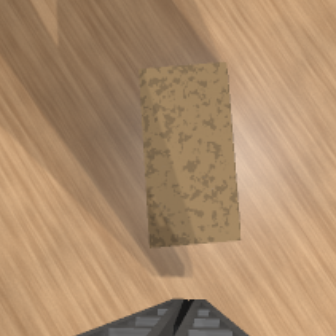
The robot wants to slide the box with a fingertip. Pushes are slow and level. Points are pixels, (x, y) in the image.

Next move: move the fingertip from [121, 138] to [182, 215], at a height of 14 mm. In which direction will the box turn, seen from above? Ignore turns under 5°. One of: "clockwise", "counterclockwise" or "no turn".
counterclockwise
